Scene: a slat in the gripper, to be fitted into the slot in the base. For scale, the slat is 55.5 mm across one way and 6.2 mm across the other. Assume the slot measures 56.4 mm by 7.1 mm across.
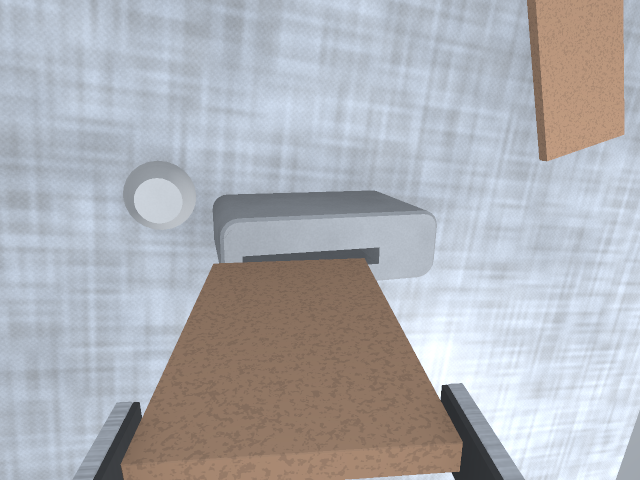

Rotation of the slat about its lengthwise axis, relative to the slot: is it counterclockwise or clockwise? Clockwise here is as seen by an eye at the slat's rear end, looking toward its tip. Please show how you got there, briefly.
Across its tip, its midline runs from (214, 271) to (364, 265)
Matched to the slot, that would run from (214, 269) to (364, 267)
So it's rolled about 2° counterclockwise
Final answer: counterclockwise
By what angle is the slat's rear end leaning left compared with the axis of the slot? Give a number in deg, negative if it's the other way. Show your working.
Tip at (290, 268)
50 mm back along its center line: (292, 334)
If it were straight, that would be at (330, 327)
The difference has a component of 37.1 px left
At about 3.69 px/mm, that's 37.1 / 3.69 = 10.1 mm
Its rear end leans asin(10.1 / 50) = 12° that way, so its tip points right
Final answer: 12
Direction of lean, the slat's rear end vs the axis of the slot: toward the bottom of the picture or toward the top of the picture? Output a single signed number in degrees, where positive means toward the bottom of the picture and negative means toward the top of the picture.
1
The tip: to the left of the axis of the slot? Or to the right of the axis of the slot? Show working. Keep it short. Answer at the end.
Tip at (290, 268), slot at (313, 260)
Gap along the axis ≈ 9.8 mm
Pushed straight in, it lands at (284, 260)
Its miss has a component of 29.2 px left
Scale that way ≈ 2.47 px/mm
Offset = 29.2 / 2.47 = 11.8 mm
Final answer: left
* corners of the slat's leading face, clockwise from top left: (213, 263), (364, 257), (364, 273), (215, 279)
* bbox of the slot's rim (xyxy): [242, 247, 379, 274]
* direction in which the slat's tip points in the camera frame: [-0.08, -0.30, 0.95]
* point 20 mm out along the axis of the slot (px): (328, 277)
